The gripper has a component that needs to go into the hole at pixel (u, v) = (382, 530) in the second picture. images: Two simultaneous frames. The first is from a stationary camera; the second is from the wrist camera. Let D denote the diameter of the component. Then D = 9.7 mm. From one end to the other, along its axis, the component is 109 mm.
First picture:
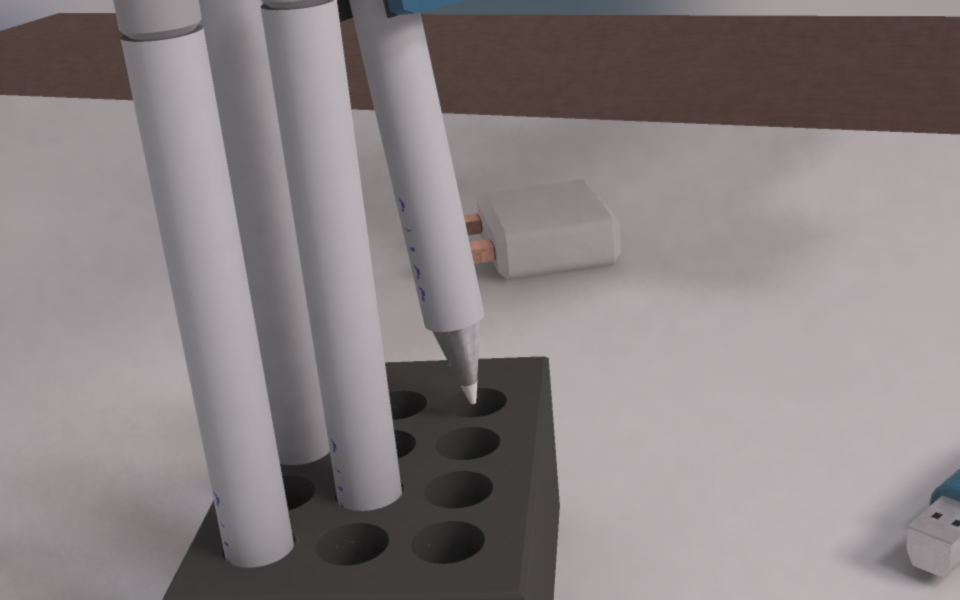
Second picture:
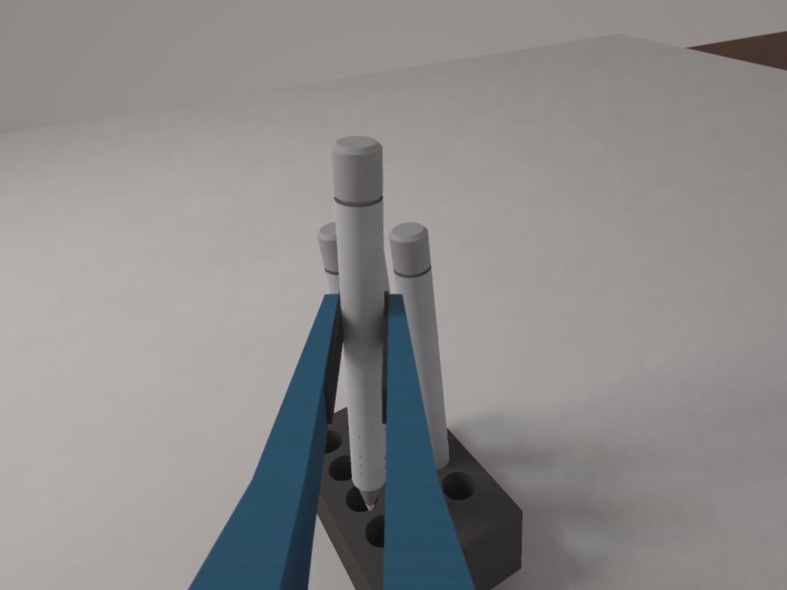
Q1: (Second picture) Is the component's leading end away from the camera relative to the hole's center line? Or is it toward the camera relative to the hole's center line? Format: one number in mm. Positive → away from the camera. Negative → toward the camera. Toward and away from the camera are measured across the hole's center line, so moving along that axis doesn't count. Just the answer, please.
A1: 5.7
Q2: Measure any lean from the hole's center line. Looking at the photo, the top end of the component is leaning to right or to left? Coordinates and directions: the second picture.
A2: right
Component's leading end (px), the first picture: x=473, y=402
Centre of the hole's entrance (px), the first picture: x=476, y=402
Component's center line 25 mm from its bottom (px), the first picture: x=441, y=259
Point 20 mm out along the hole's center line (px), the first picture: x=464, y=293
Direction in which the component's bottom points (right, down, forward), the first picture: [0.20, 0.92, 0.34]
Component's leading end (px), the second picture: x=370, y=509
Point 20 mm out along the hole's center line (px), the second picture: x=372, y=487
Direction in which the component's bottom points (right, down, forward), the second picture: [0.00, 0.84, 0.54]
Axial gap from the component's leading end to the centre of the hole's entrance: 3.2 mm
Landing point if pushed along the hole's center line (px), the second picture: x=371, y=515
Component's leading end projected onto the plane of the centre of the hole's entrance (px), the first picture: x=474, y=420
